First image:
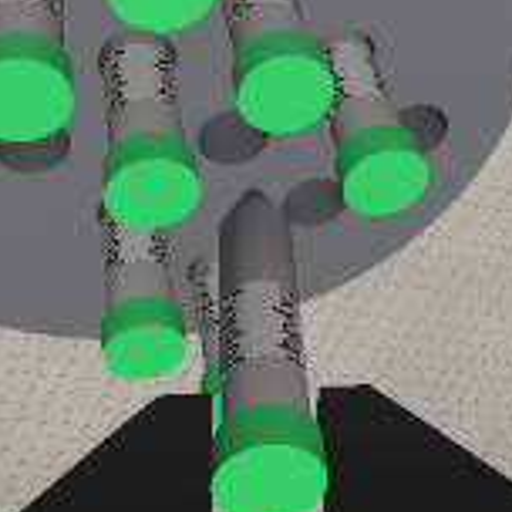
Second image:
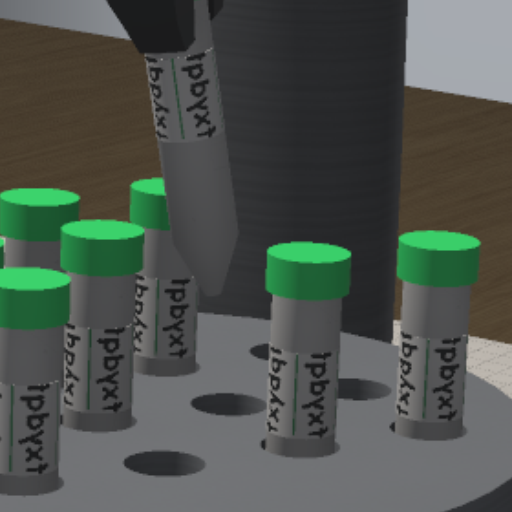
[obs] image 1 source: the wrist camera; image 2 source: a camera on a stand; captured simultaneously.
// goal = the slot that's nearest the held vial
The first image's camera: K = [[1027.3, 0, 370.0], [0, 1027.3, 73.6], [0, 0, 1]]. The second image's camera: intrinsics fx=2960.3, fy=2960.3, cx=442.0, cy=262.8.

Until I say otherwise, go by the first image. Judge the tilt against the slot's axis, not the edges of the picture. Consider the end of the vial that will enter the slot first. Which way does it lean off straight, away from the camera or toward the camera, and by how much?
Away from the camera, 9°
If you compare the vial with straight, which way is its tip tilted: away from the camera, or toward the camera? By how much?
Away from the camera, 9 degrees
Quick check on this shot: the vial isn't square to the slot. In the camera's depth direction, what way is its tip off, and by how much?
Away from the camera, 9°
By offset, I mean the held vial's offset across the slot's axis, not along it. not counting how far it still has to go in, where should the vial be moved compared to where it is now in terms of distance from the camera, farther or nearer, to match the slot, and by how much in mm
farther, 3.4 mm
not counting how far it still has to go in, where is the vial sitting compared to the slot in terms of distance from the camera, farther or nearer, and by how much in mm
nearer, 3.4 mm
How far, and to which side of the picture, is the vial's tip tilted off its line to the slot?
5° to the right
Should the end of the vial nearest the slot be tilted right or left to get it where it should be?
left
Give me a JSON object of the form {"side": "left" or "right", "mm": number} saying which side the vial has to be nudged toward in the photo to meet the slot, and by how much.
{"side": "left", "mm": 1.2}
